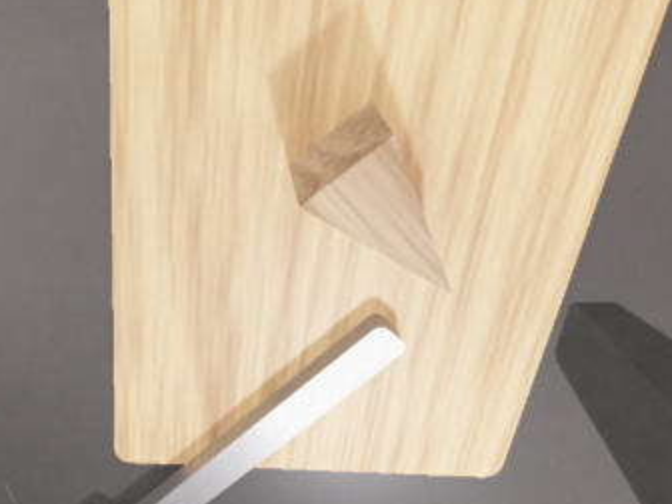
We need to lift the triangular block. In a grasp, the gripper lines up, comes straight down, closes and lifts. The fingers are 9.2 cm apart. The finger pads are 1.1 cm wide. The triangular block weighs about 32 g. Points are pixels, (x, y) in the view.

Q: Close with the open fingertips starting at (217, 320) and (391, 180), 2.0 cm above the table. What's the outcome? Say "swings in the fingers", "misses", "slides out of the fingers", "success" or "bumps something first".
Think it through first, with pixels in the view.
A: Way in: a finger hits the triangular block at (418, 201).
Answer: bumps something first
